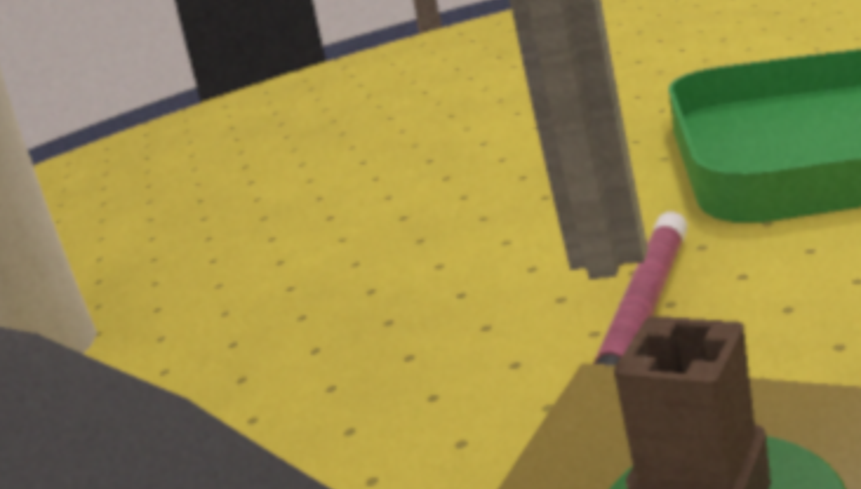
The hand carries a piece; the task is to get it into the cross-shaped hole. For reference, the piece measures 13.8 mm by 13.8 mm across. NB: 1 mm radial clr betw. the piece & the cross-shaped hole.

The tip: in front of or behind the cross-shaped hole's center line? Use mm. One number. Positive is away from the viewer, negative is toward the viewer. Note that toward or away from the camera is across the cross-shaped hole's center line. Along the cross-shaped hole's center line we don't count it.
5.4

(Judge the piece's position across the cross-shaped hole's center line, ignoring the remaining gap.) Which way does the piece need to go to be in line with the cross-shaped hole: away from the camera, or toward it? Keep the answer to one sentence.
It needs to go toward the camera.

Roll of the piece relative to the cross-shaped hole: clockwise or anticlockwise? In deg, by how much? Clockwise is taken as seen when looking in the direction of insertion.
13° anticlockwise

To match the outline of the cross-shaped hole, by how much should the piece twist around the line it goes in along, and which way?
Clockwise, 13°.

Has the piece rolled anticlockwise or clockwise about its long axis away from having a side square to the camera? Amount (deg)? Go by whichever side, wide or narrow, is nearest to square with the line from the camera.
15° clockwise

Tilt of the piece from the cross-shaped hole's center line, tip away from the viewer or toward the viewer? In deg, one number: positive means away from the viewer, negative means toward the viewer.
-1

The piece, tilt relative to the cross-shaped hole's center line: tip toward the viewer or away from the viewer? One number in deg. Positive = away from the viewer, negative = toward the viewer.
-1

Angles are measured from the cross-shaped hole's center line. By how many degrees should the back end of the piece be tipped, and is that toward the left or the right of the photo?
3°, toward the right.

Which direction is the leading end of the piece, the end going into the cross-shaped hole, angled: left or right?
right

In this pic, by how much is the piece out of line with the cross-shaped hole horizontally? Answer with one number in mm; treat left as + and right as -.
+10.2 mm

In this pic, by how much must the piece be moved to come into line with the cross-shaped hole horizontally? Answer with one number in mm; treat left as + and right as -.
-10.2 mm
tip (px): [609, 260]
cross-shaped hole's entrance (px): [679, 346]
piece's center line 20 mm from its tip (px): [587, 159]
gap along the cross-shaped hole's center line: 17.2 mm
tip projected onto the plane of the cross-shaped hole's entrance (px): [623, 340]
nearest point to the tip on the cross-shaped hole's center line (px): [668, 265]
